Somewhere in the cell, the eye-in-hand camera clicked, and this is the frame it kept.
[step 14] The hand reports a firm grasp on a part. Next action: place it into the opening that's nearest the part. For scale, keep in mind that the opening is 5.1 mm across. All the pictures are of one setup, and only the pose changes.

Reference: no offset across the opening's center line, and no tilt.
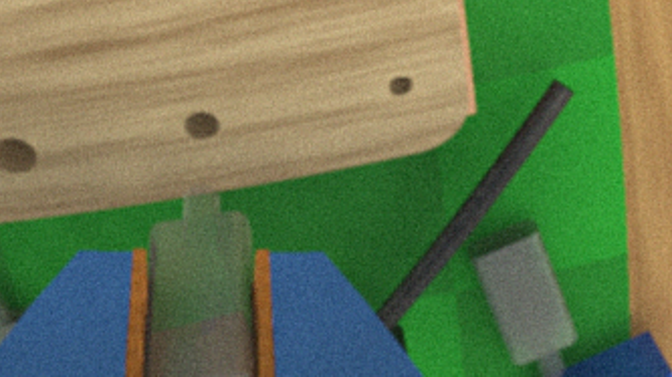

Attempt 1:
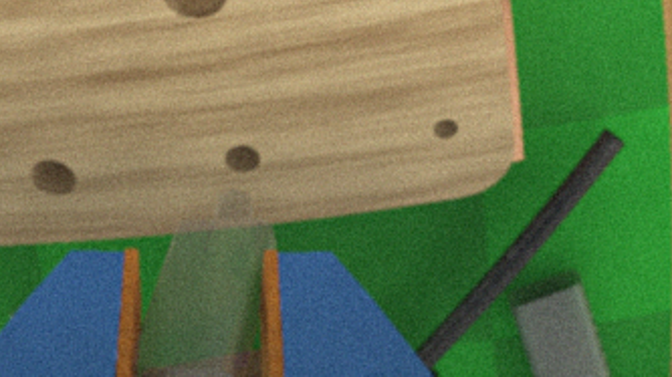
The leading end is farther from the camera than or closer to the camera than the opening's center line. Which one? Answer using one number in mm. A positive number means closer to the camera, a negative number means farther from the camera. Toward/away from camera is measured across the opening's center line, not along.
1.8
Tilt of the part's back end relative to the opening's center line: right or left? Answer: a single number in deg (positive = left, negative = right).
6.4
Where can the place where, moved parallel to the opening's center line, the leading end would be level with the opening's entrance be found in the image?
x=242, y=149

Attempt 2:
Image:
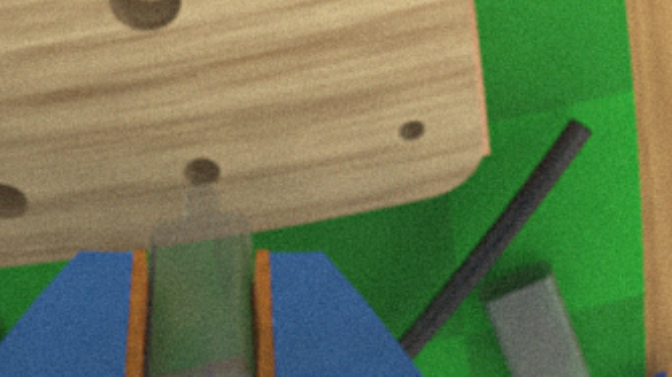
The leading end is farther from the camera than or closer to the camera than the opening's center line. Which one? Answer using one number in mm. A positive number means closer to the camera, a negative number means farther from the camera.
0.1
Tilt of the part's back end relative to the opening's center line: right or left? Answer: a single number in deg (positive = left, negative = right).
0.1
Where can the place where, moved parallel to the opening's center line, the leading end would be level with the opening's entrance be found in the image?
x=201, y=171

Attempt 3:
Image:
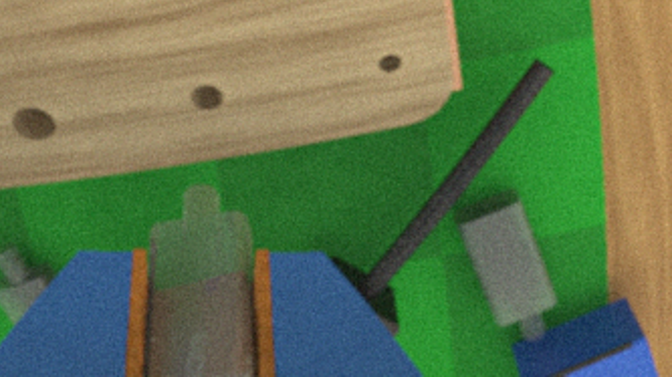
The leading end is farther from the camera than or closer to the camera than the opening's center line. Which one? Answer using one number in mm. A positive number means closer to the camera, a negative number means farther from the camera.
5.5
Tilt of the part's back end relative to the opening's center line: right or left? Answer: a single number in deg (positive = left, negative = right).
-0.9
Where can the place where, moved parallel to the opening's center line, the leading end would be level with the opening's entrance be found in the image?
x=205, y=70

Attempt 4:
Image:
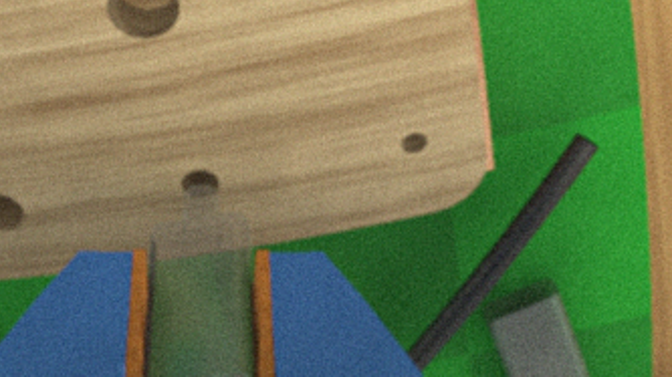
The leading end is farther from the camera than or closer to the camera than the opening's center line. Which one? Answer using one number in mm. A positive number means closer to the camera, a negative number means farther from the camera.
-0.1
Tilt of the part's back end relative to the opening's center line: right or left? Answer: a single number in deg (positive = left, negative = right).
-0.7
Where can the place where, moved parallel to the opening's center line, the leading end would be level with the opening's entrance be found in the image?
x=201, y=184

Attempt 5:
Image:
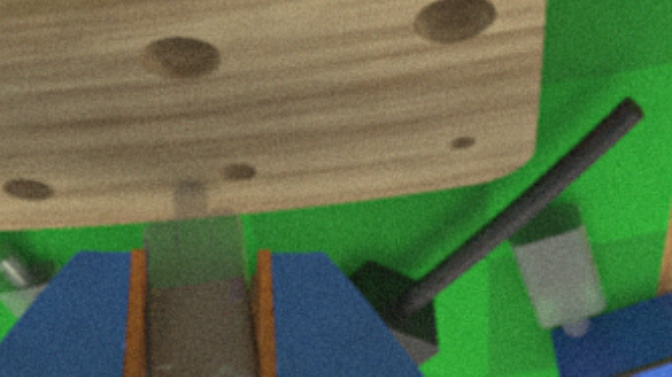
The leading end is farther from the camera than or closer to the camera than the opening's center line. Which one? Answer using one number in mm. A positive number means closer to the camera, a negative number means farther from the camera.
-4.3
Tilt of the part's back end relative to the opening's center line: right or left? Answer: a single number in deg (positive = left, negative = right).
-3.8
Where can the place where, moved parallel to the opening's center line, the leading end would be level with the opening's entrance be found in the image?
x=190, y=186

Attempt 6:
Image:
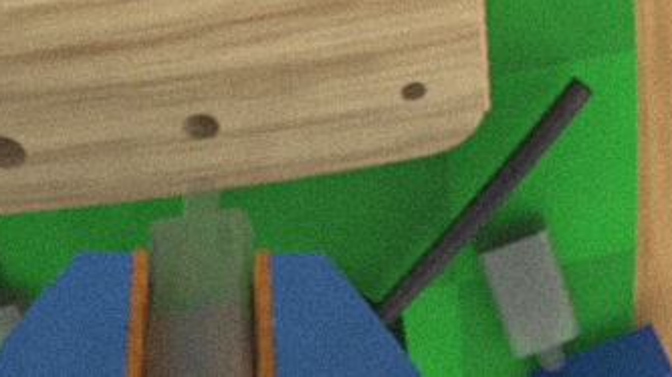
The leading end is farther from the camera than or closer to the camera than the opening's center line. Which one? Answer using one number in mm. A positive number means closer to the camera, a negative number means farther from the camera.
-2.9
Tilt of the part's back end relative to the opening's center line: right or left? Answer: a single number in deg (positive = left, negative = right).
0.0
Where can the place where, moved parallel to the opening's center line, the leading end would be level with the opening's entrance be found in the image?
x=202, y=141

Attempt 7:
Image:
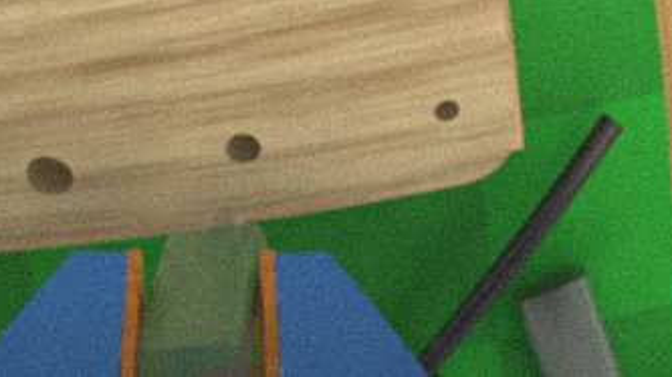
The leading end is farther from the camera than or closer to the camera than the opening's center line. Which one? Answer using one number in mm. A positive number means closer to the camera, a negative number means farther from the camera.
-4.3
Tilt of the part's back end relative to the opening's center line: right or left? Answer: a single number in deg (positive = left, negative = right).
4.6
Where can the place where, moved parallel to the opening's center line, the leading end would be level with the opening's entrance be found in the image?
x=227, y=172
